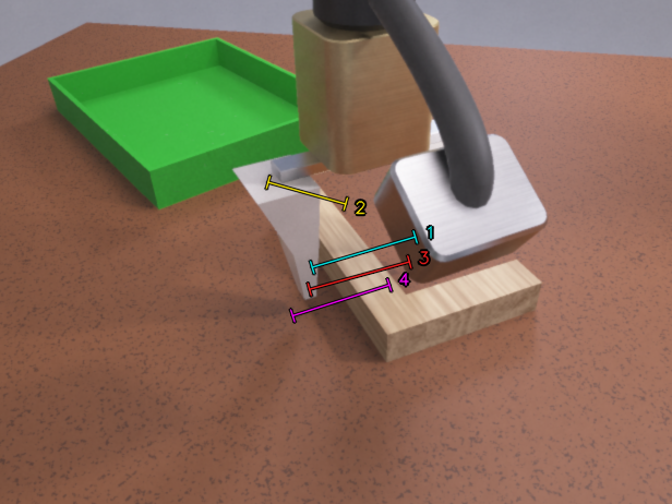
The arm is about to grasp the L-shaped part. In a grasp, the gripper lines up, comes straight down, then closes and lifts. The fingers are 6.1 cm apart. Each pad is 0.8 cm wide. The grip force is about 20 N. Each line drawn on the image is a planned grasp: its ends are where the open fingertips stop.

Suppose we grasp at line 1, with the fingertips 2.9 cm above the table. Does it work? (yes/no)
no
